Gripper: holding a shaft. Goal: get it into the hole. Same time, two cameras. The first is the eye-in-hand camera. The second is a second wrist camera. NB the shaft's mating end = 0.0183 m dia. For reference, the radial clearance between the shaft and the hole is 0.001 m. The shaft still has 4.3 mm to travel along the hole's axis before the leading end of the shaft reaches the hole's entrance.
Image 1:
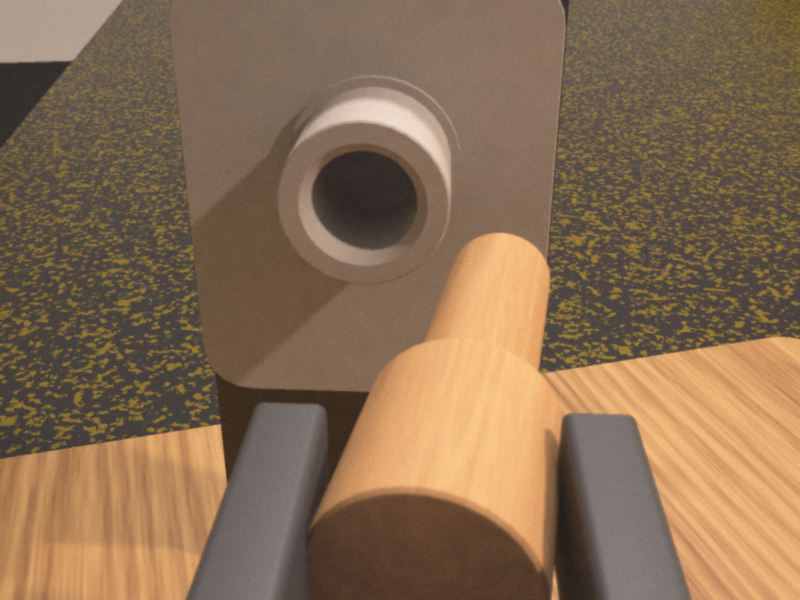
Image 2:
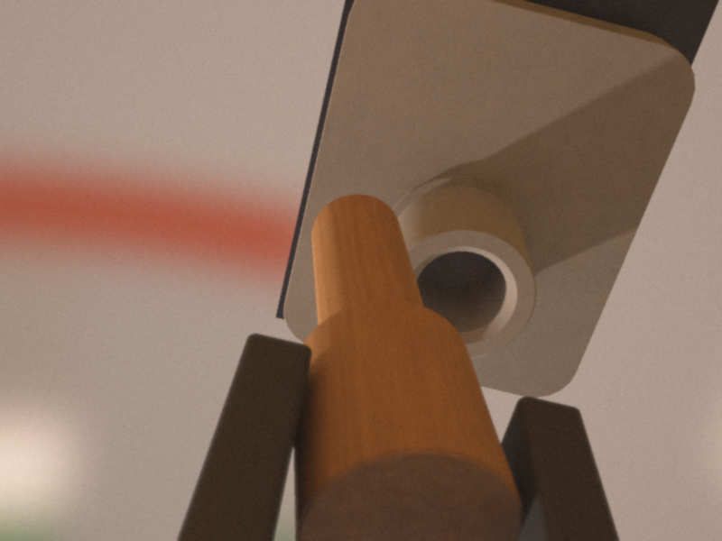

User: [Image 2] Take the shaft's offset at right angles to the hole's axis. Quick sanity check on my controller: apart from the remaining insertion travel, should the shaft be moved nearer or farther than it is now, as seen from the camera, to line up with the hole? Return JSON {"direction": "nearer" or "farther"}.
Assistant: {"direction": "farther"}
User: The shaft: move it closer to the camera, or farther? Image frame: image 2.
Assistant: Farther
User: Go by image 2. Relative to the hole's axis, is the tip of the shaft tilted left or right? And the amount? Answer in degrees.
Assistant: Left, 8 degrees
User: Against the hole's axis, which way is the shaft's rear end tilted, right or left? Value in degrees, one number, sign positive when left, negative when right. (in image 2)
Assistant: -8
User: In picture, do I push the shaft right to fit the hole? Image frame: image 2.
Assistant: Yes
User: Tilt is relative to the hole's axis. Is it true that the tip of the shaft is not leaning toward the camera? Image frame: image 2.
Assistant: No
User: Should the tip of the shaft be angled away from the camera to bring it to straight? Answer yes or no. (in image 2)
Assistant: yes
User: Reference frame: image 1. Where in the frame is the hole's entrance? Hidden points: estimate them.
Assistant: [362, 206]
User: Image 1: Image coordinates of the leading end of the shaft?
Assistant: [501, 274]
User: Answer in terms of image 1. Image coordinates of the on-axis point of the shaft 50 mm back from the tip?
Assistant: [464, 420]
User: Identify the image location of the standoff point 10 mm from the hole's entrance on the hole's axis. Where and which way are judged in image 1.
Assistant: [357, 226]
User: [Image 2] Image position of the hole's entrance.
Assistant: [461, 296]
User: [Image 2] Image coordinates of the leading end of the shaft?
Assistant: [355, 231]
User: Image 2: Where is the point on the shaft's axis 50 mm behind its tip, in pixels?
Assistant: [381, 372]
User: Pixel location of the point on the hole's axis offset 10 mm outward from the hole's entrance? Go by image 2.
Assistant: [463, 319]
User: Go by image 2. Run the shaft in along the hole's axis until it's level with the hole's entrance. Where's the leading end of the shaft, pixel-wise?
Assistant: [356, 222]
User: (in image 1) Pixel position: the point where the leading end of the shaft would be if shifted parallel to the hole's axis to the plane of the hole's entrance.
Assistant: [500, 265]
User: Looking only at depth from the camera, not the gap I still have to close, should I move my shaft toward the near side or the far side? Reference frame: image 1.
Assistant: Toward the near side.
